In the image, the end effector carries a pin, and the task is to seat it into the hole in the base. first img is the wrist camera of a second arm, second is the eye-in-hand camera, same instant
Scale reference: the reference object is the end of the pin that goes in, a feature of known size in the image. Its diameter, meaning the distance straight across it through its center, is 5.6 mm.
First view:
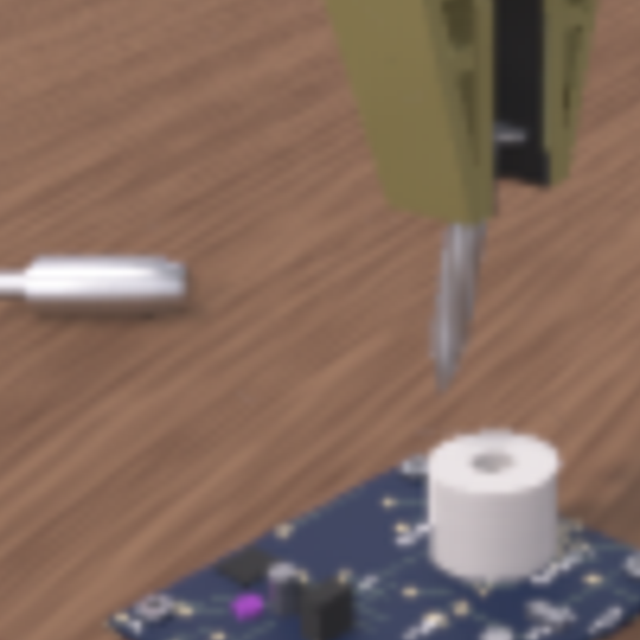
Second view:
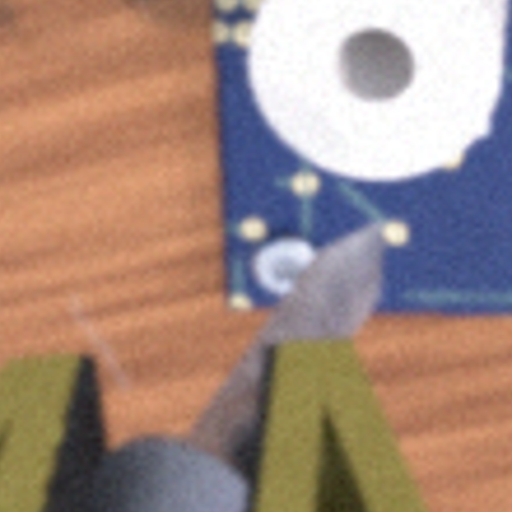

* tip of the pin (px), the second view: (379, 226)
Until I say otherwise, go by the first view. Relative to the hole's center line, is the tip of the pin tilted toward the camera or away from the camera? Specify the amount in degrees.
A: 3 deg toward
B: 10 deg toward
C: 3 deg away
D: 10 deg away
B
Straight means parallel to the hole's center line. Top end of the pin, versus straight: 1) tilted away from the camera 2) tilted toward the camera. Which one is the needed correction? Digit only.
2
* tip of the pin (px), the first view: (441, 394)
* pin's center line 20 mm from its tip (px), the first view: (461, 261)
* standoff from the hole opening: 8 mm
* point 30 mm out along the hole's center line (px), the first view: (491, 270)
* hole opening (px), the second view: (374, 65)
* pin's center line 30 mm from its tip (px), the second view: (234, 441)
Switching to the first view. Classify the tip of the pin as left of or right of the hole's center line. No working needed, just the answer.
left
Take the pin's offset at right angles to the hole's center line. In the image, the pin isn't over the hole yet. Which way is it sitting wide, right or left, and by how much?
Left, 7 mm
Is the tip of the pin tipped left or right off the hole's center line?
left
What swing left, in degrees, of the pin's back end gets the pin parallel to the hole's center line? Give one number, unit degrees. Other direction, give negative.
9
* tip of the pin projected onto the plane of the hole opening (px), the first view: (443, 445)
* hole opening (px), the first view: (493, 461)
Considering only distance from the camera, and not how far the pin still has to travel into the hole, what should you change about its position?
Move it closer to the camera
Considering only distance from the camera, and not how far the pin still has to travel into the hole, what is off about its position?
It is too far from the camera
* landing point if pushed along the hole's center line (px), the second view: (388, 174)
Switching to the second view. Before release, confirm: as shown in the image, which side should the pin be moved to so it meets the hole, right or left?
Left
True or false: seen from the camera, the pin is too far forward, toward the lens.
False
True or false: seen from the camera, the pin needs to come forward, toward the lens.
True
